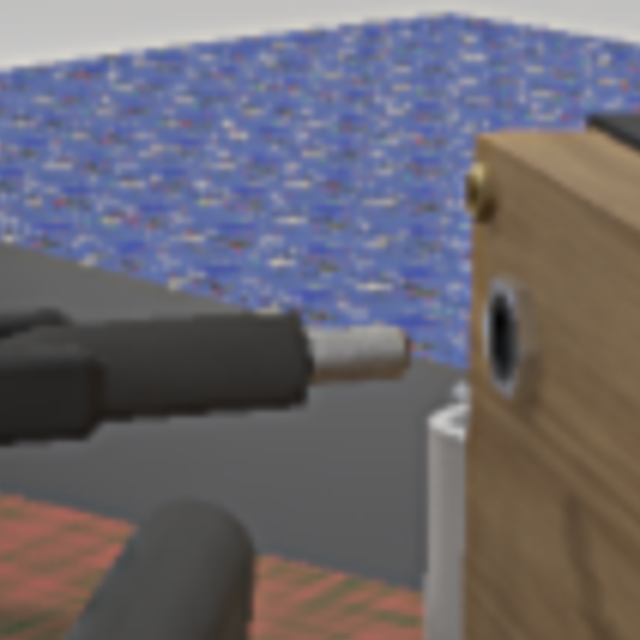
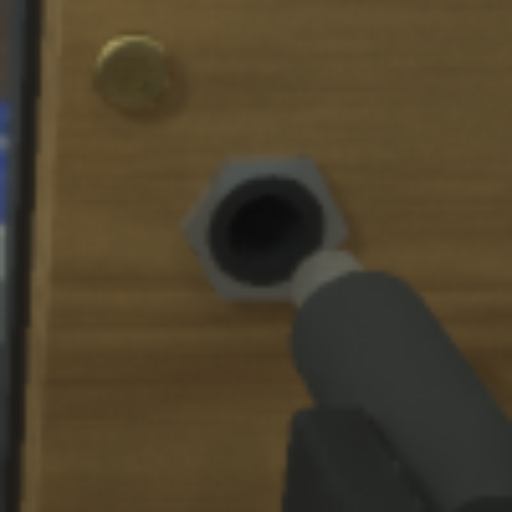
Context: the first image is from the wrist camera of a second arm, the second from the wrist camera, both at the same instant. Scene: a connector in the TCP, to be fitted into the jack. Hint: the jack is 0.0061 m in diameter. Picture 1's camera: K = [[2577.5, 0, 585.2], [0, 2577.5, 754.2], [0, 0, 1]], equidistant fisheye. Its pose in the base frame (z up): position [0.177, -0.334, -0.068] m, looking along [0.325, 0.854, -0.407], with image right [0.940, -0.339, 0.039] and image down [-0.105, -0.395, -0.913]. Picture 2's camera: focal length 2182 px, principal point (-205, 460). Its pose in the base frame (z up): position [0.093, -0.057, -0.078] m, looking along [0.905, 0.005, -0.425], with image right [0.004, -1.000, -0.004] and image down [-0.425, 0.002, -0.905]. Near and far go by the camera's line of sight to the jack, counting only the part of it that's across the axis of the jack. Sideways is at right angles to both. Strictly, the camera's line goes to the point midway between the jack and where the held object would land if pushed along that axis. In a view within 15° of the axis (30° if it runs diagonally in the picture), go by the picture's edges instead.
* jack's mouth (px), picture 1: (502, 338)
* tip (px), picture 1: (405, 351)
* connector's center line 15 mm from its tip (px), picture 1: (258, 361)
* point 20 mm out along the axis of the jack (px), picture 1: (310, 349)
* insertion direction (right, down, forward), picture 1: [0.94, -0.10, 0.33]
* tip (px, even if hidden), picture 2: (326, 281)
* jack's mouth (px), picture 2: (266, 231)
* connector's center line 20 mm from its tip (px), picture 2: (390, 386)
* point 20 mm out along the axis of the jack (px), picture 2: (320, 324)
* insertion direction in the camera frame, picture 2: [0.00, -0.43, 0.91]
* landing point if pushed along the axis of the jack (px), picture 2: (296, 233)
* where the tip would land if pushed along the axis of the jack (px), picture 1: (509, 345)
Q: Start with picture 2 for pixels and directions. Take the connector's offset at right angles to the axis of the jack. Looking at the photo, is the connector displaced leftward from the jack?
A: No
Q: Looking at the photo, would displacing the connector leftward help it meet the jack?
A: Yes
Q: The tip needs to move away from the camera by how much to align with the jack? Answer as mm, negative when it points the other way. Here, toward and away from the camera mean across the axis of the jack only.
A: -1.4
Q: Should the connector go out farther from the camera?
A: No
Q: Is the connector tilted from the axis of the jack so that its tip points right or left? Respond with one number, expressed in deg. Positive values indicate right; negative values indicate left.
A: 0
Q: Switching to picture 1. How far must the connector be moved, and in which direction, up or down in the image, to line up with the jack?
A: 0.8 mm up
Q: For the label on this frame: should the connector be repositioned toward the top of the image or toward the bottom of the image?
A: Top
